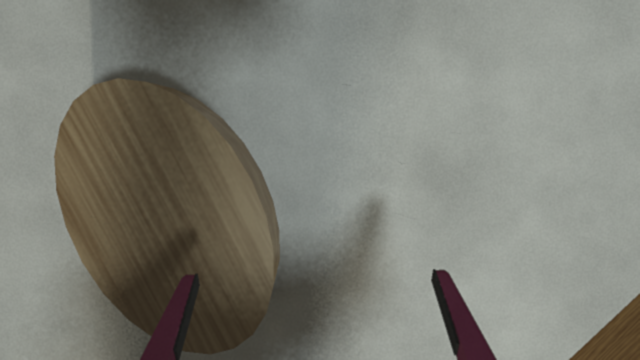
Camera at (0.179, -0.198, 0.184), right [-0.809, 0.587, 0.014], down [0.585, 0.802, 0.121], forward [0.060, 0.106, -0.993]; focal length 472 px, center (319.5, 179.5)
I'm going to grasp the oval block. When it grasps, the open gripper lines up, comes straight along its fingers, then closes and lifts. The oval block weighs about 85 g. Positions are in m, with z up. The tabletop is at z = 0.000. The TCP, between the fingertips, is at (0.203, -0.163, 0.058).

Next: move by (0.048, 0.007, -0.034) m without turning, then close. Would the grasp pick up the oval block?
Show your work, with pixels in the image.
Open fingertips: (126, 341) and (307, 337)
Their height above the table: 0.024 m
Way in: clear.
The fingers overlap it by 0.006 m from their tips.
They only catch its edge, so the first finger pushes it aside.
Answer: No
